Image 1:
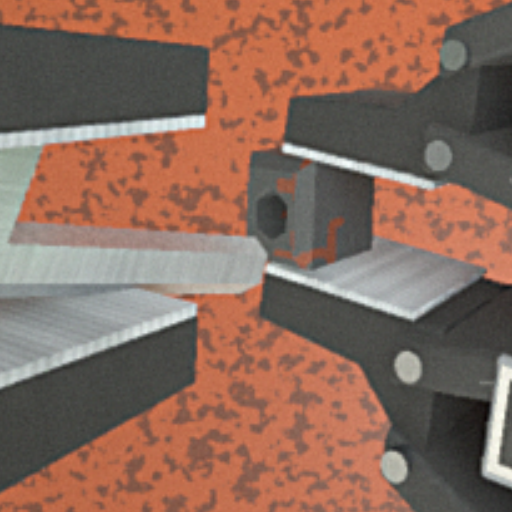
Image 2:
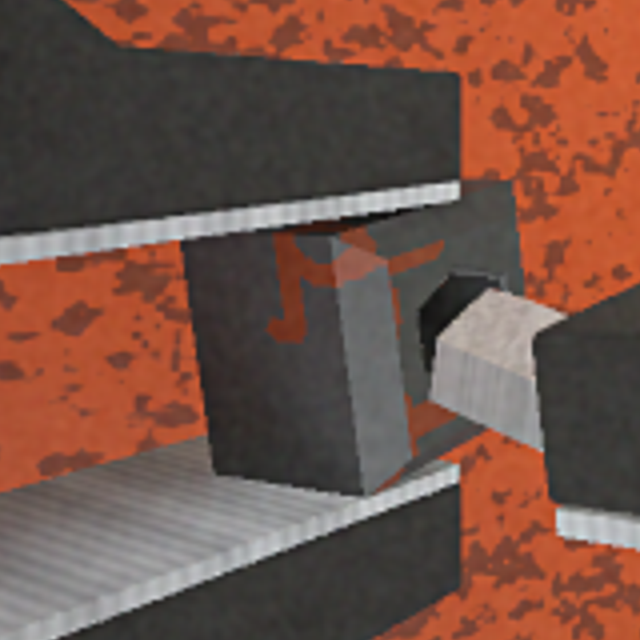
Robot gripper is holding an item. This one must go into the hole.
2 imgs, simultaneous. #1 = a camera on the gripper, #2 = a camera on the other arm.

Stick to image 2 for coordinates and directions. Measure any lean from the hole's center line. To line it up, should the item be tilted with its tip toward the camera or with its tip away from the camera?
Tilt it 6° with its tip away from the camera.
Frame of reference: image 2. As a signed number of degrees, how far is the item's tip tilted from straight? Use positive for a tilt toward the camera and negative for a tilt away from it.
+6°
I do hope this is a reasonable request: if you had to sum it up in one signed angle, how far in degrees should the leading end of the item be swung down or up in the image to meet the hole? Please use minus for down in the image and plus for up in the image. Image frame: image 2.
-15°
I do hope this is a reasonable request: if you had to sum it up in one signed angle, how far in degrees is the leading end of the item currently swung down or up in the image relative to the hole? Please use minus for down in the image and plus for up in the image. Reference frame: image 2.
+15°
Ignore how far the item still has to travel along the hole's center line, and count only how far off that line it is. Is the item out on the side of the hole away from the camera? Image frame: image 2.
No
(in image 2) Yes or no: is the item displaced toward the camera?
Yes
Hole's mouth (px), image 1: (269, 215)
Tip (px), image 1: (250, 265)
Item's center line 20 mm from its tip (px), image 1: (114, 261)
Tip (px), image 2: (475, 345)
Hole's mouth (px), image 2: (466, 322)
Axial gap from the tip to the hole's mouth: 12.0 mm
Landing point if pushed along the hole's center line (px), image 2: (323, 332)
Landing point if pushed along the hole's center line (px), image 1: (315, 244)
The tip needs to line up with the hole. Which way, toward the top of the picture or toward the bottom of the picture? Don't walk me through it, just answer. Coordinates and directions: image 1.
Up
